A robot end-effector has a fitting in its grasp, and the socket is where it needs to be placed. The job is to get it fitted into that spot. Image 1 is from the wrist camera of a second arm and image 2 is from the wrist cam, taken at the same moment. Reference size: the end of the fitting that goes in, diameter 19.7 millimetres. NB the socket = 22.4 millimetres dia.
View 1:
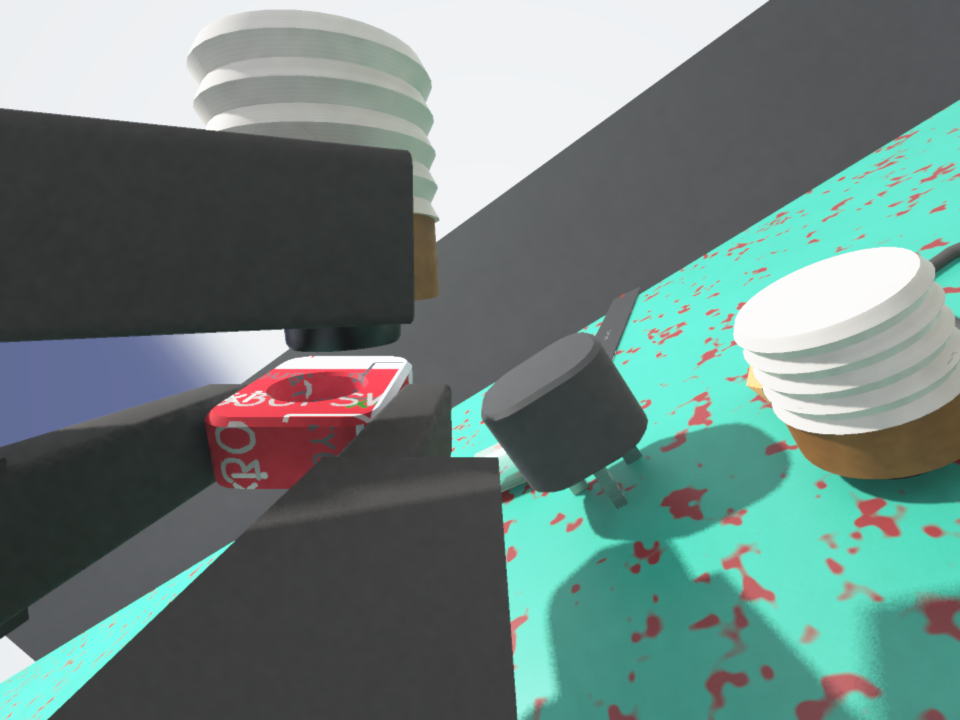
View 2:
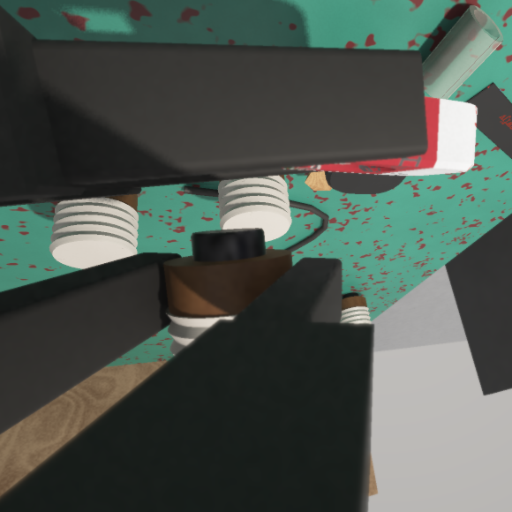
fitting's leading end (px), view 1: [345, 342]
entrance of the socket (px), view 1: [318, 385]
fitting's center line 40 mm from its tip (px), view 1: [320, 96]
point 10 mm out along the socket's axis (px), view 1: [314, 347]
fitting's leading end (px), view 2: [228, 230]
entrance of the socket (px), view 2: [351, 168]
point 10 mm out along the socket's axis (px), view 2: [350, 205]
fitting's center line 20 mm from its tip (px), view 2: [234, 299]
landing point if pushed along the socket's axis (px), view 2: [227, 165]
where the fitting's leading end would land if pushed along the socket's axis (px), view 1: [353, 436]

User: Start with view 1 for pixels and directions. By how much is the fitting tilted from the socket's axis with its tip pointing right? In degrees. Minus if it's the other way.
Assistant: 1

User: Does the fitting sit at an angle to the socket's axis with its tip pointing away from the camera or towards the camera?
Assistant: towards

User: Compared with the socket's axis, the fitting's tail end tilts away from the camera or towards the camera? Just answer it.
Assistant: away

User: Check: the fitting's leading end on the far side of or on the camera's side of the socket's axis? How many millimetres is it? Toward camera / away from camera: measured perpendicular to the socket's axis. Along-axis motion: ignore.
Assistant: camera's side, 34.6 mm

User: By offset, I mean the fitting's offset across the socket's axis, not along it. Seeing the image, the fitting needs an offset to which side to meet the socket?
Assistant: The left

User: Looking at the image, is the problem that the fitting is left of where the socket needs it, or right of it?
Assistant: It's right of it.
